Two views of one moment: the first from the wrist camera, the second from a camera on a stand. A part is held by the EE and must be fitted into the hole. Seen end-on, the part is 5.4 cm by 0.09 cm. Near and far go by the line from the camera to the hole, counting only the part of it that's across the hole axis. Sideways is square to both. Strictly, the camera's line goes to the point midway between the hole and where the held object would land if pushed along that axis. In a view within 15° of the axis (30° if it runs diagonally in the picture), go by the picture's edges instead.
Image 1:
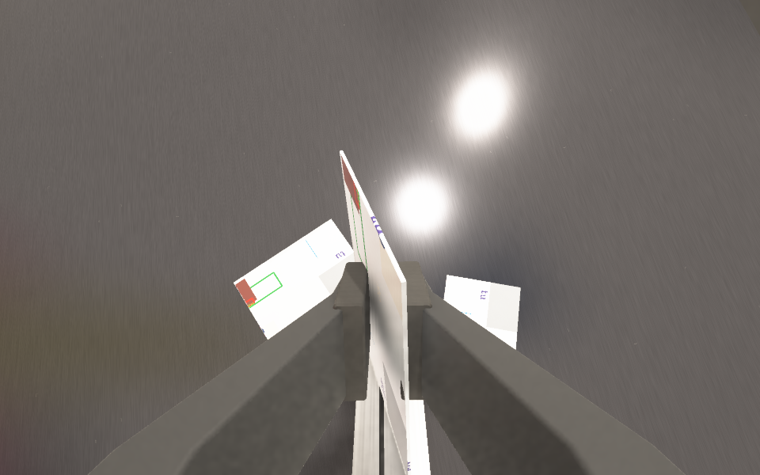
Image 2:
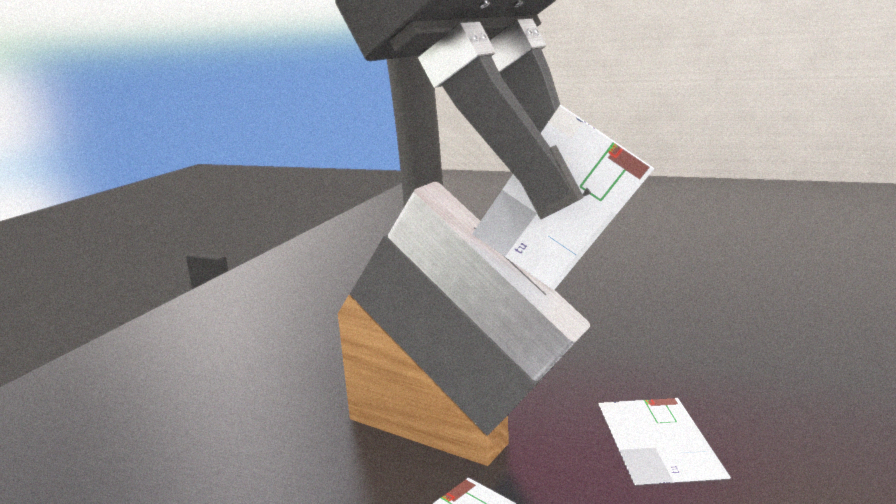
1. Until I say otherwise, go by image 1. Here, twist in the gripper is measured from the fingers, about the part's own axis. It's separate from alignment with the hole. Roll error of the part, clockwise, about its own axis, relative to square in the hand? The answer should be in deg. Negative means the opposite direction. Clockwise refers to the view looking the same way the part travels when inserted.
-16
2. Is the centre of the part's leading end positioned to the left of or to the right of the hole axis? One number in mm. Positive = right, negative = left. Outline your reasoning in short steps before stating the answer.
Leading end at (384, 399), hole at (381, 408)
Gap along the axis ≈ 1.8 mm
Pushed straight in, it lands at (384, 402)
Its miss has a component of 3.5 px right
Scale that way ≈ 2.74 px/mm
Offset = 3.5 / 2.74 = 1.3 mm
So: 1.3
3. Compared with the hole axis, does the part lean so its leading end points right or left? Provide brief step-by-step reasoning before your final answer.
Leading end at (384, 399)
50 mm back along its center line: (375, 308)
If it were straight, that would be at (383, 305)
The difference has a component of 8.0 px left
At about 3.55 px/mm, that's 8.0 / 3.55 = 2.3 mm
Its rear end leans asin(2.3 / 50) = 3° that way, so its leading end points right
So: right
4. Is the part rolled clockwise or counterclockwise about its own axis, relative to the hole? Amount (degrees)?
counterclockwise, 16°
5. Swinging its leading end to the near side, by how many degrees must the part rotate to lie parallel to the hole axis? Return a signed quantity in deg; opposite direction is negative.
1
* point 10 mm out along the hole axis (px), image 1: (381, 393)
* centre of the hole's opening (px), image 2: (509, 260)
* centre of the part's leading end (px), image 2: (512, 261)
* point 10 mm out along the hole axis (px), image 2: (518, 248)
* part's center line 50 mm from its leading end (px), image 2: (564, 193)
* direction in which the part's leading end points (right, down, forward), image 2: [-0.47, 0.70, 0.53]
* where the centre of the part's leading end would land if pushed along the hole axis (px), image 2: (511, 264)
